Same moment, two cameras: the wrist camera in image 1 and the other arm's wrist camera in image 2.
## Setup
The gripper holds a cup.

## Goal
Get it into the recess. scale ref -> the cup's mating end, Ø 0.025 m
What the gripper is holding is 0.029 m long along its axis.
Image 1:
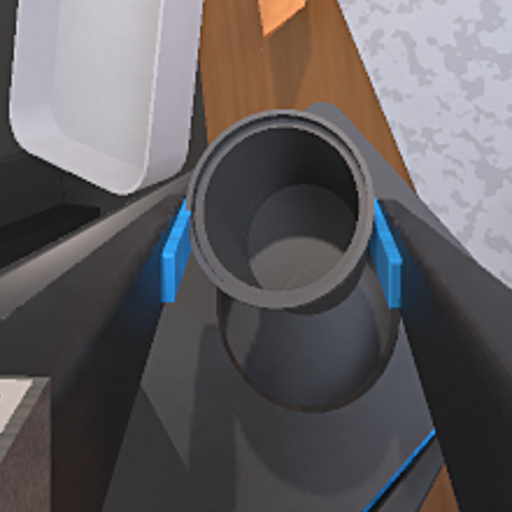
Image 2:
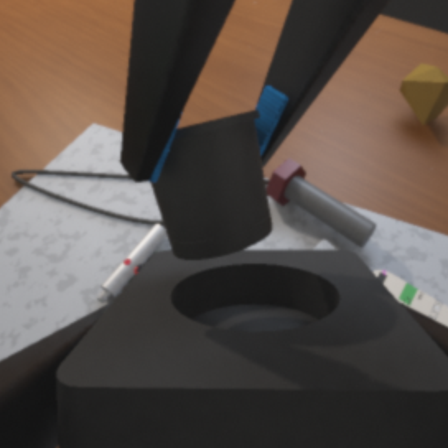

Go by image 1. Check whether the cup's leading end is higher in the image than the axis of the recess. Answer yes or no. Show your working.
Leading end at (304, 243), recess at (307, 297)
Gap along the axis ≈ 10.8 mm
Pushed straight in, it lands at (302, 249)
Its miss has a component of 48.3 px up in the image
Scale that way ≈ 5.3 px/mm
Offset = 48.3 / 5.3 = 9.1 mm
Final answer: yes
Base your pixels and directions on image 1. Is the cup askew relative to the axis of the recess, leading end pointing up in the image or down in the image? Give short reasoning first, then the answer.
Leading end at (304, 243)
20 mm back along its center line: (286, 213)
If it were straight, that would be at (308, 229)
The difference has a component of 16.3 px up in the image
At about 6.27 px/mm, that's 16.3 / 6.27 = 2.6 mm
Its tail end leans asin(2.6 / 20) = 7° that way, so its leading end points down in the image
Final answer: down
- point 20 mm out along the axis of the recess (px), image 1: (312, 293)
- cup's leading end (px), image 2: (223, 238)
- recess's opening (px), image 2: (254, 290)
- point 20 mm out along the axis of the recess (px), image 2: (253, 204)
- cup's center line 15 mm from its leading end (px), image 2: (208, 179)
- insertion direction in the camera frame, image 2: [0.01, 1.00, 0.01]
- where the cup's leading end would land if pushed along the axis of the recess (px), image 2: (223, 282)
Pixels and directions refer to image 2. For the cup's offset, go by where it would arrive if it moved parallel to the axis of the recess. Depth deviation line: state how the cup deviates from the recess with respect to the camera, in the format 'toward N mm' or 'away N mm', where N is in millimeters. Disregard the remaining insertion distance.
away 5.4 mm
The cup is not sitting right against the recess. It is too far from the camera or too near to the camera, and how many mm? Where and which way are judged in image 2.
Too far from the camera, by 5.4 mm.
